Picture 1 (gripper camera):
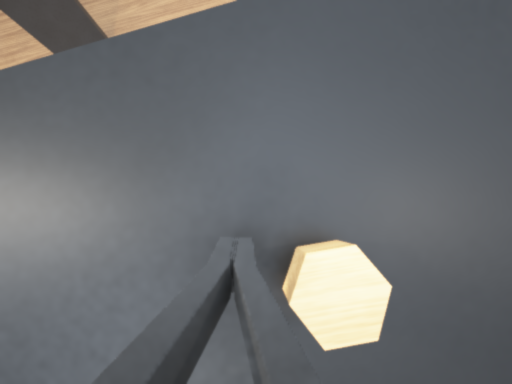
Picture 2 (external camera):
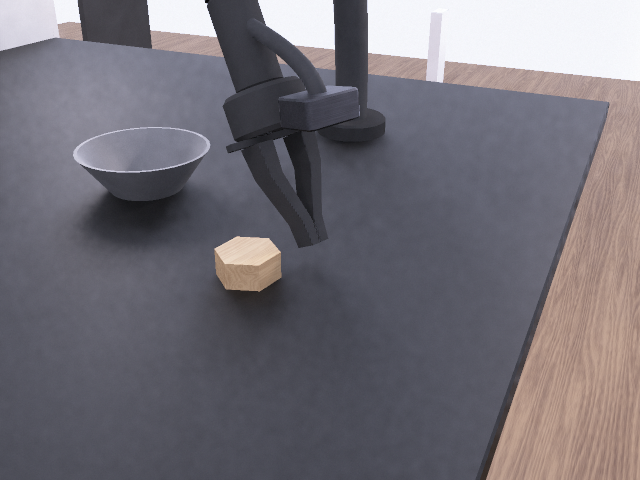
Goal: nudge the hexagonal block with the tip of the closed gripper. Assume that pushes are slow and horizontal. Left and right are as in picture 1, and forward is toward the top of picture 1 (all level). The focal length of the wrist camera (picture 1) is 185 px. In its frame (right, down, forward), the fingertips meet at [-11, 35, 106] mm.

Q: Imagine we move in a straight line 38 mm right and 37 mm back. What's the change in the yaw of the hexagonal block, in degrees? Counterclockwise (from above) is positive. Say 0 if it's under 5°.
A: 37

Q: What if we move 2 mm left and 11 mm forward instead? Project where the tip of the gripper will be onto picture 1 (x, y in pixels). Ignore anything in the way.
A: [232, 232]

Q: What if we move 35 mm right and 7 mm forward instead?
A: [298, 241]
